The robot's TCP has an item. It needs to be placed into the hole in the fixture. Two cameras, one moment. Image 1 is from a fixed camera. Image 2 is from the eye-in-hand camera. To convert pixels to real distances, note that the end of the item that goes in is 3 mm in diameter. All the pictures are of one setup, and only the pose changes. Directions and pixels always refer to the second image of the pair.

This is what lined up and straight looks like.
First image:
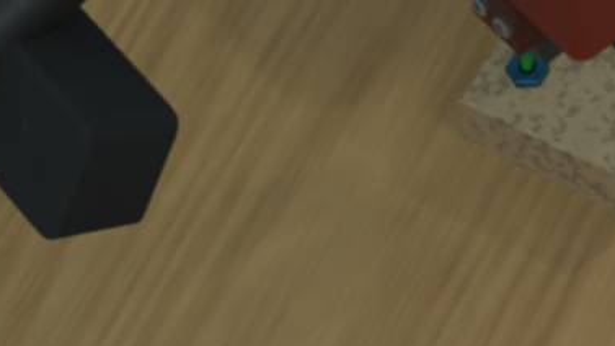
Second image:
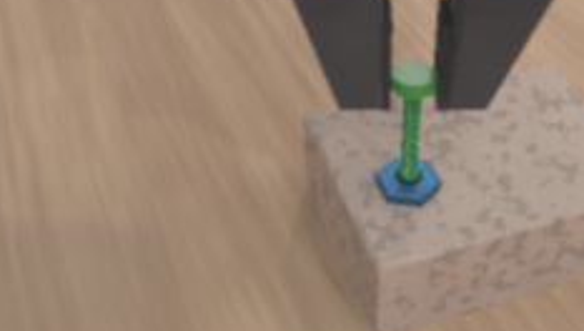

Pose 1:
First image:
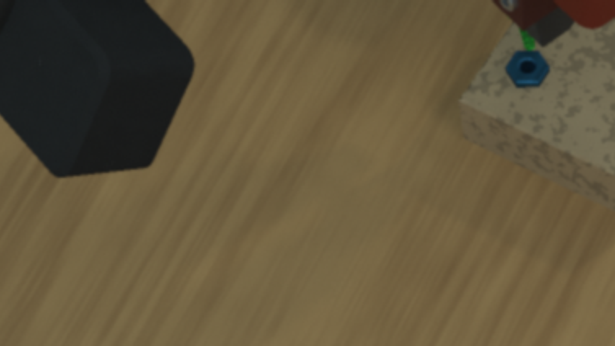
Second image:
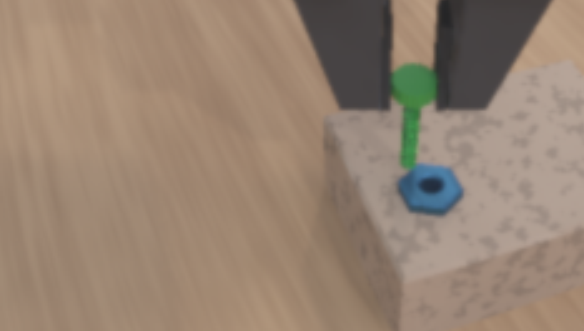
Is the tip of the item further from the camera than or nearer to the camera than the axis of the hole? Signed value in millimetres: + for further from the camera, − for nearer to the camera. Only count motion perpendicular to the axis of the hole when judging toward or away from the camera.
4

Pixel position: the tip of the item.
(407, 163)

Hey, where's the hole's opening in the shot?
(430, 183)

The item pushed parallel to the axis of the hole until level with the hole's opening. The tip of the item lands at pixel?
(407, 166)

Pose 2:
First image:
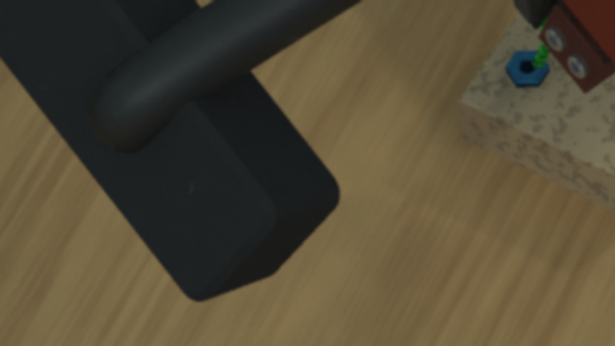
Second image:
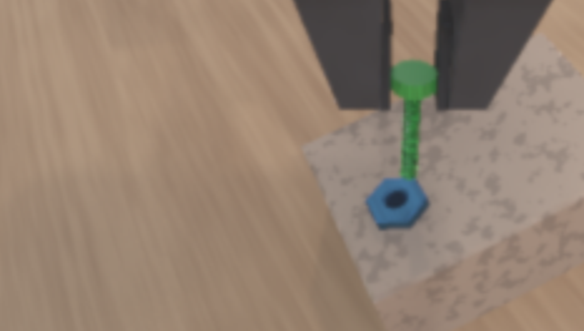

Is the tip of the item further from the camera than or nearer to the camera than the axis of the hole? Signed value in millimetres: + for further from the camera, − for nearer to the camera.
0

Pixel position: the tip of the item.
(408, 174)

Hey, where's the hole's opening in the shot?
(395, 198)

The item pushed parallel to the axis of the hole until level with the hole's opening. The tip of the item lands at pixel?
(414, 190)

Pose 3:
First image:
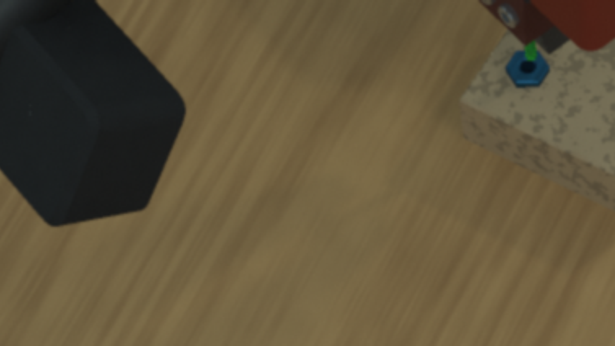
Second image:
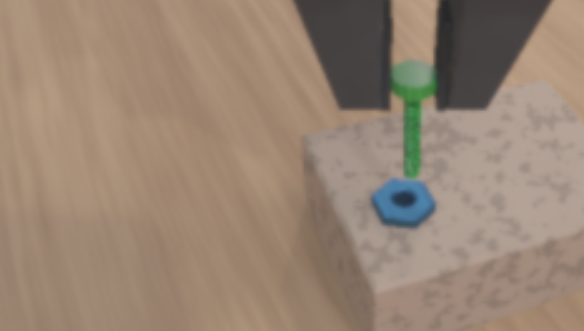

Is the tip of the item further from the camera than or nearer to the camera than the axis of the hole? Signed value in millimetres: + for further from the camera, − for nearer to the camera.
1

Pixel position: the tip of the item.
(411, 173)

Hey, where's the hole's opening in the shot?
(403, 197)

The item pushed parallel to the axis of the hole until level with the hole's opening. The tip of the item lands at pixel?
(410, 195)
